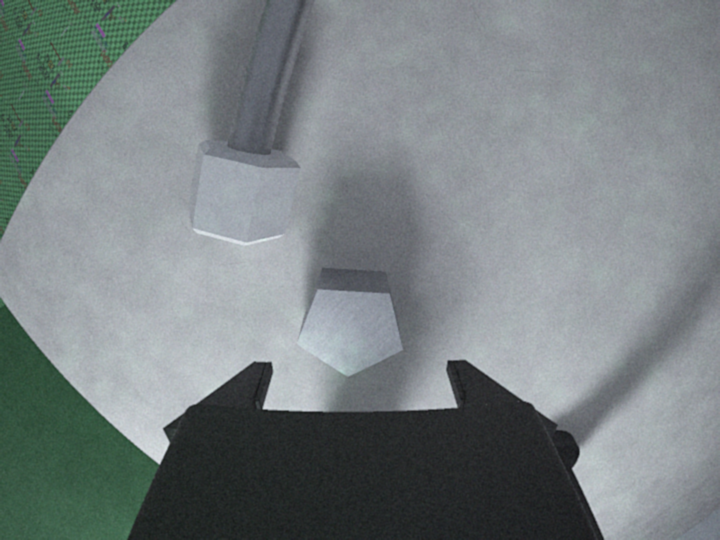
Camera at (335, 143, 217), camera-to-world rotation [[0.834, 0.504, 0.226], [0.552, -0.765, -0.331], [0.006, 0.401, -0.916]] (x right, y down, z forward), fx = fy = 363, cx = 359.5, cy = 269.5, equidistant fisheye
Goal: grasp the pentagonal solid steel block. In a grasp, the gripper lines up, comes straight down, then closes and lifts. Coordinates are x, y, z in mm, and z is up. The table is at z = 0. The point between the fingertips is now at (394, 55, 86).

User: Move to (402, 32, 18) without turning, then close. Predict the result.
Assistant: It's held firmly, and lifts cleanly.

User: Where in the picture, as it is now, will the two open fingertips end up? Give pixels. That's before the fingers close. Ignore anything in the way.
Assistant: (288, 329) and (411, 329)
